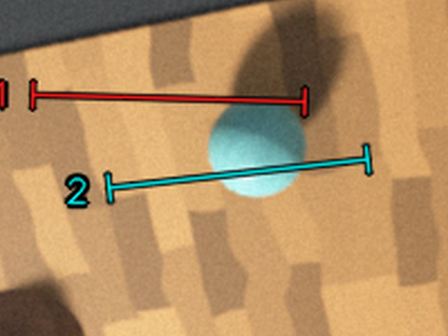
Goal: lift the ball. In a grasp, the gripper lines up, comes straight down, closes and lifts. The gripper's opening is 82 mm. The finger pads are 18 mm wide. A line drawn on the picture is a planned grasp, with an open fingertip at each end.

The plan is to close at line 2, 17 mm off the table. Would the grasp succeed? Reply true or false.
true
